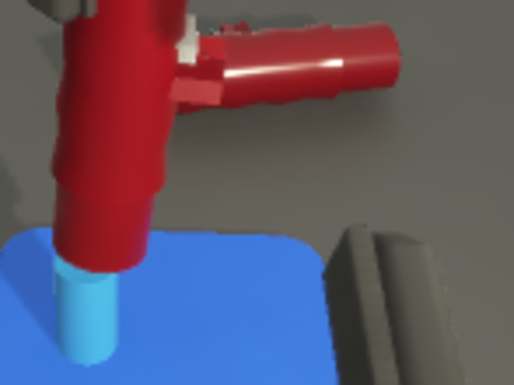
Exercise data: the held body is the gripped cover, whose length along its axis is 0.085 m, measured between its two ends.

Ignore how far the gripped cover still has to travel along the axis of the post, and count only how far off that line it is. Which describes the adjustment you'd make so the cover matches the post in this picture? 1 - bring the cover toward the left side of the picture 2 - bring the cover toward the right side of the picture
1
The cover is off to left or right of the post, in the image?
Right
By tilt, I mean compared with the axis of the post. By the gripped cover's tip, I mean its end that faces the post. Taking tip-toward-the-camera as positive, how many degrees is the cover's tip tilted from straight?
5 degrees
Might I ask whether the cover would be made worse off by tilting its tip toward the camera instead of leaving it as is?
Yes
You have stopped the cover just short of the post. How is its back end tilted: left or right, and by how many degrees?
Right, 6°
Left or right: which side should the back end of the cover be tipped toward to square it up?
Left
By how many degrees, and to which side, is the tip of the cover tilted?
6° to the left
